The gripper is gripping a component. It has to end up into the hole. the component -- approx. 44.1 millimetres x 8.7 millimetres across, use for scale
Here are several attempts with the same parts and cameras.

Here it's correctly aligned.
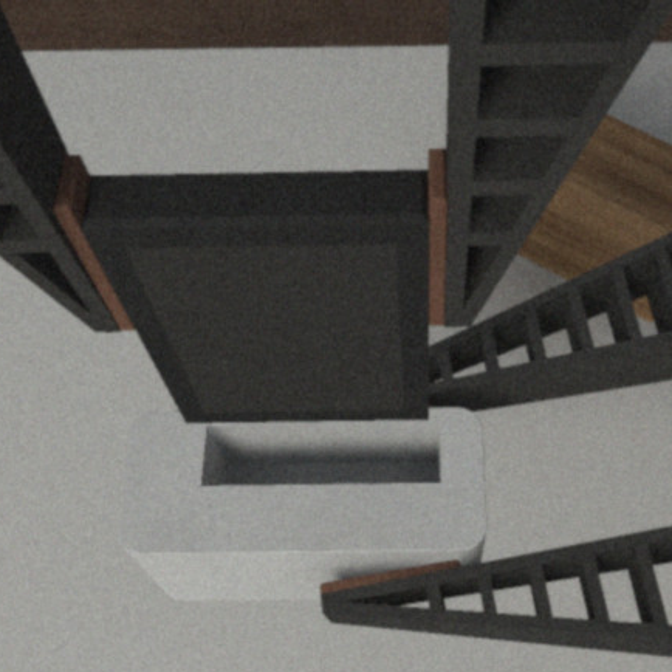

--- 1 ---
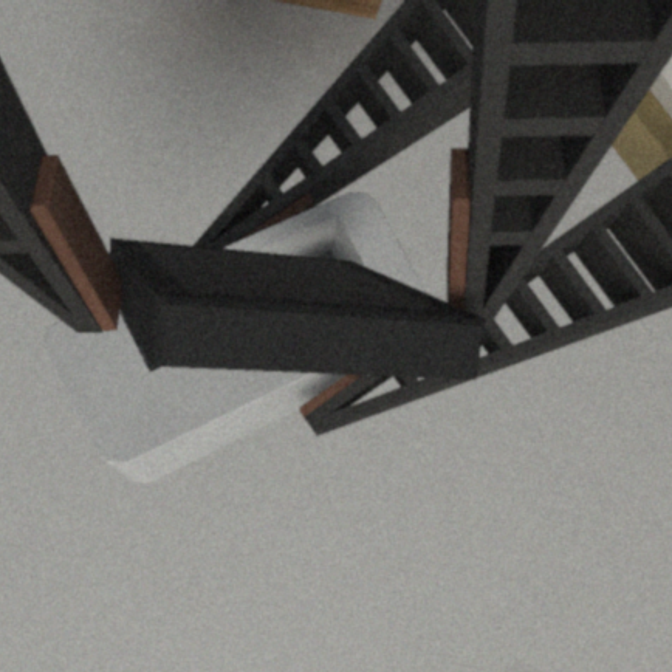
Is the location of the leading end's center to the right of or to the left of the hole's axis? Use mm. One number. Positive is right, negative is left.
-2.0
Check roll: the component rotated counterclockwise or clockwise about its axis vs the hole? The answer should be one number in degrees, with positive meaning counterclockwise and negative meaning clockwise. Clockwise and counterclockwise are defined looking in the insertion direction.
-29
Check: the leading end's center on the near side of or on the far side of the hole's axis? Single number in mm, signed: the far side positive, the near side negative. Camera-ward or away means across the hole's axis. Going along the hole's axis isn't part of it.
-2.5
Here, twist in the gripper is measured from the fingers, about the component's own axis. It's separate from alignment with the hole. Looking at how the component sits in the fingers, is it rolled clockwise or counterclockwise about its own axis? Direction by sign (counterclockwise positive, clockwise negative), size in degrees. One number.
-9
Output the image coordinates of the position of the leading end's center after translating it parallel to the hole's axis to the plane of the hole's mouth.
(237, 303)

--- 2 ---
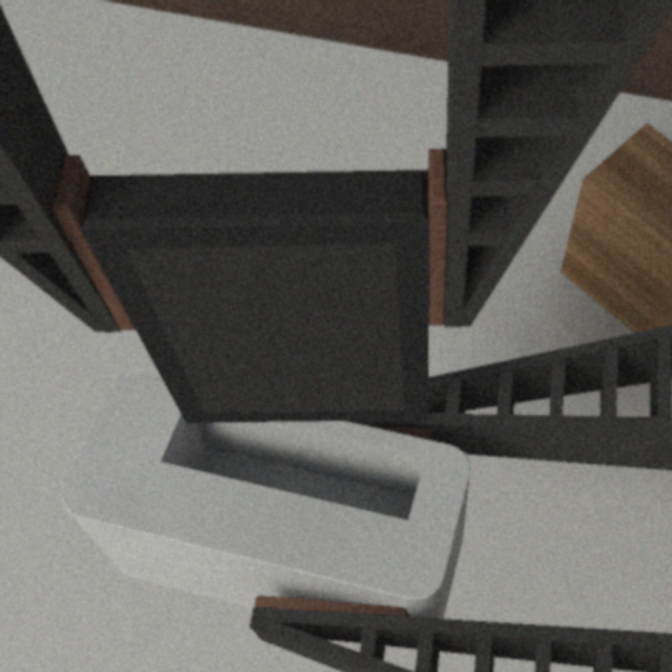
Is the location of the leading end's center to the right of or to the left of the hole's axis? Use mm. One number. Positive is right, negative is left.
5.4
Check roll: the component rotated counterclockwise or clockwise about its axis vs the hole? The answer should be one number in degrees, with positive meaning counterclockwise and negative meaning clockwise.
15
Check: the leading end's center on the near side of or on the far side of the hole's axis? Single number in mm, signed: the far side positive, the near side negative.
5.0
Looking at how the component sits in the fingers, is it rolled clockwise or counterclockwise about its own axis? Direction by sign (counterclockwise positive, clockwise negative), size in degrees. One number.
0
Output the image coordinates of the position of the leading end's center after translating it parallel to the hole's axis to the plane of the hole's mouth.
(314, 429)

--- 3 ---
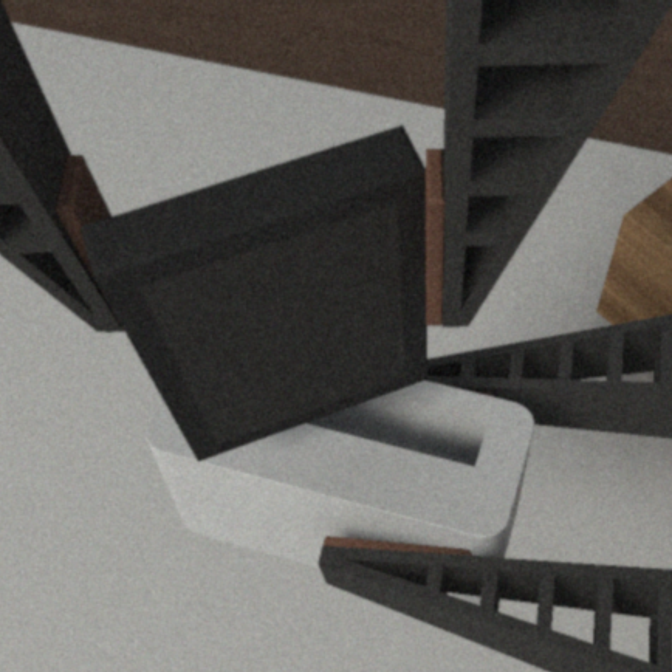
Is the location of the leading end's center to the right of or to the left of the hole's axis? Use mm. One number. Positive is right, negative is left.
-10.9
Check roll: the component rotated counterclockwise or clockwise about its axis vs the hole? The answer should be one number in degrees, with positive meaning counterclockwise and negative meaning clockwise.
38
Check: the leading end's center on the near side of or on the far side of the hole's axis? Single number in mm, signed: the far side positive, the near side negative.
-6.7
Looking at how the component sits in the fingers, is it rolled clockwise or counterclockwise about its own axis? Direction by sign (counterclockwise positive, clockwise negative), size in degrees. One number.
21
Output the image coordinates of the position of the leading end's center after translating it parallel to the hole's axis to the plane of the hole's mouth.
(314, 442)
